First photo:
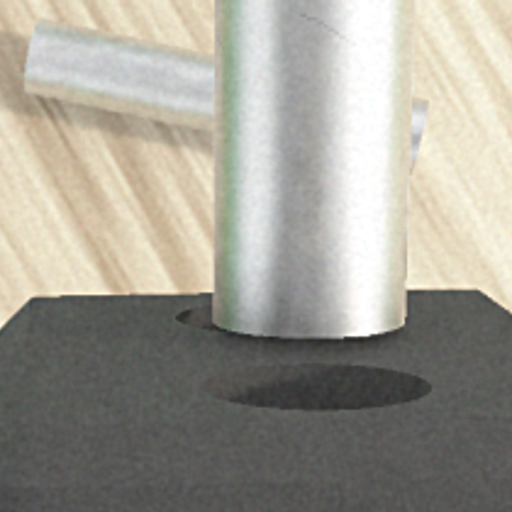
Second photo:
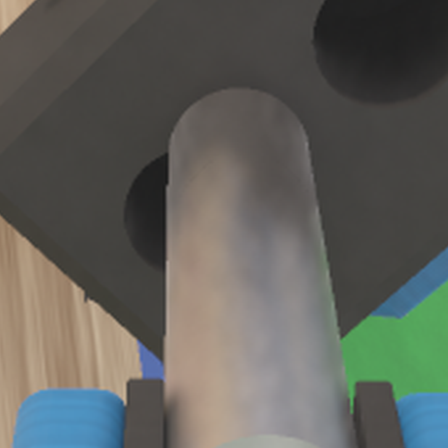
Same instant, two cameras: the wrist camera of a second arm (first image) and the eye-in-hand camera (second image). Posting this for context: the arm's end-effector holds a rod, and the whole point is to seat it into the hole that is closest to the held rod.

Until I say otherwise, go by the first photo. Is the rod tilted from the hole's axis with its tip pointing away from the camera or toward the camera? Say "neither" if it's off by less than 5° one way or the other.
neither
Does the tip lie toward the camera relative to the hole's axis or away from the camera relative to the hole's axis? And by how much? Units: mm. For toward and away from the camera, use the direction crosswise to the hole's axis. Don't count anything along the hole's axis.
Toward, 6.1 mm
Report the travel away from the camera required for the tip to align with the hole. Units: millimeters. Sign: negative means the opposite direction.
+6.1
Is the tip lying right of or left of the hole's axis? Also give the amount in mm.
Right, 2.3 mm
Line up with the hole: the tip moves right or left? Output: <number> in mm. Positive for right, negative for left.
-2.3
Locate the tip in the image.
x=308, y=320
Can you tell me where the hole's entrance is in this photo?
x=271, y=316
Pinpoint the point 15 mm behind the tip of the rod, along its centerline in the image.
x=313, y=63
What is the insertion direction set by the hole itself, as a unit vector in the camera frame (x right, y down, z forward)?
[0.01, 0.96, 0.30]
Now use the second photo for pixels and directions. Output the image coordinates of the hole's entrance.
x=196, y=215
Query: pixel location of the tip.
x=238, y=155
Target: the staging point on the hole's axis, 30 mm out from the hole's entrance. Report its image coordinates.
x=198, y=371
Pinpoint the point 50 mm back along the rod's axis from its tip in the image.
x=259, y=438
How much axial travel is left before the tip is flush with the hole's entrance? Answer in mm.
0.8 mm
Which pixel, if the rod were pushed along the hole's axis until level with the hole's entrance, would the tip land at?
x=238, y=151
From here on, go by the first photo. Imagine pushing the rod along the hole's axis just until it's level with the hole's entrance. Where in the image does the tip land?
x=308, y=334
